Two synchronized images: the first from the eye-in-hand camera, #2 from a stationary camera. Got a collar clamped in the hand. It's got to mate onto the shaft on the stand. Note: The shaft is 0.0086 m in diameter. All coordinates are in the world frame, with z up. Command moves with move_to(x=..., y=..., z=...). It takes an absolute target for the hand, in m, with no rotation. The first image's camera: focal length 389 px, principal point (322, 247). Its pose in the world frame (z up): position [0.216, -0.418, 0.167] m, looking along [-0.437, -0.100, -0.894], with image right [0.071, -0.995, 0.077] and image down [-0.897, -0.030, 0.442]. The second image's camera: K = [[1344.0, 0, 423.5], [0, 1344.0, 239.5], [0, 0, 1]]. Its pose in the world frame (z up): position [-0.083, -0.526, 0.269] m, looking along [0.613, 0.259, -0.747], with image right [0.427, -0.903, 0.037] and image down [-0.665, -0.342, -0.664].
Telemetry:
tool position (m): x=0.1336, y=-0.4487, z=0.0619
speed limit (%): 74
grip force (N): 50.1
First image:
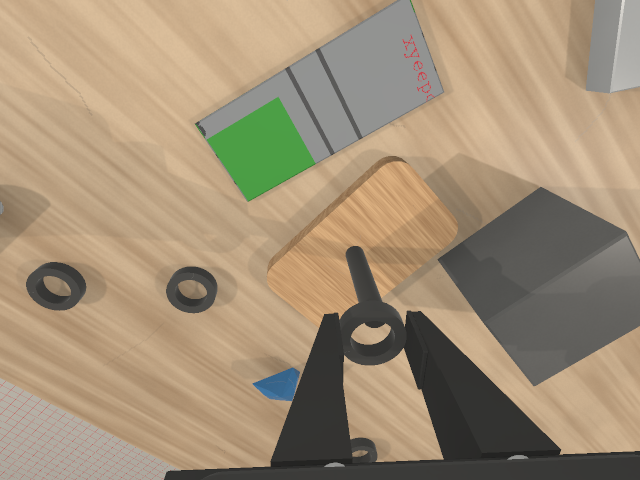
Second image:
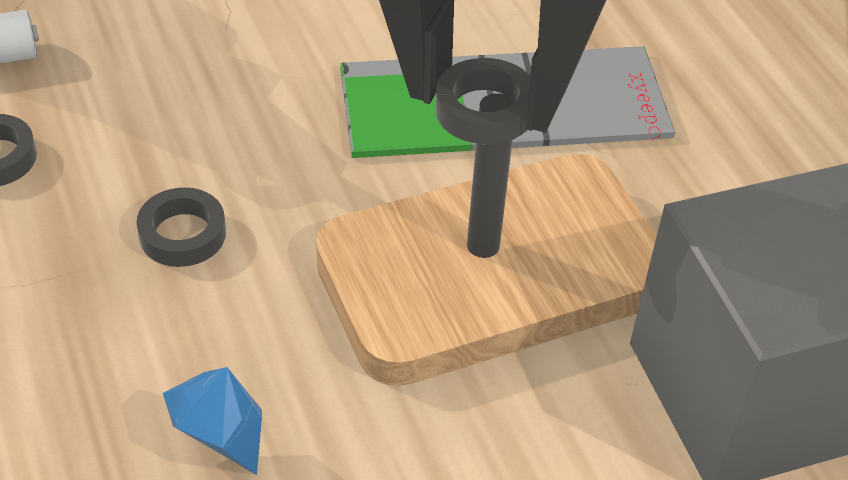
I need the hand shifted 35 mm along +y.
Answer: move_to(x=0.1336, y=-0.4137, z=0.0619)
